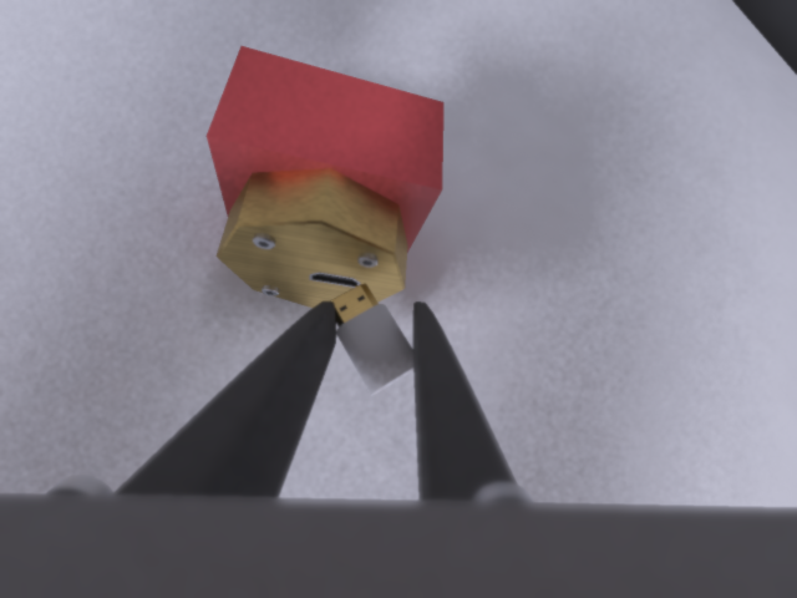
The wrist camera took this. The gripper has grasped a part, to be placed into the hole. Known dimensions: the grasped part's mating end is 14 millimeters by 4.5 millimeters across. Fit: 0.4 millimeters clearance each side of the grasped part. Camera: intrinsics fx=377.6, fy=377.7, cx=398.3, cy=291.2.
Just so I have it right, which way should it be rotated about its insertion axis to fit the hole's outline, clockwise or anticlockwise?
Clockwise

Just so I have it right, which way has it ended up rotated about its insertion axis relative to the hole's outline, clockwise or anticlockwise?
Anticlockwise

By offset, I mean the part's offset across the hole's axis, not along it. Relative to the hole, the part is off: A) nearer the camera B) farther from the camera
A

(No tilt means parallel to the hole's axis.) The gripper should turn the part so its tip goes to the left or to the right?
So the tip goes to the right.

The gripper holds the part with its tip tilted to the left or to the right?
The tip is tilted to the left.

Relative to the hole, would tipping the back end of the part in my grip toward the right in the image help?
No

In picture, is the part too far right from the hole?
Yes

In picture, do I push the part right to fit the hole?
No
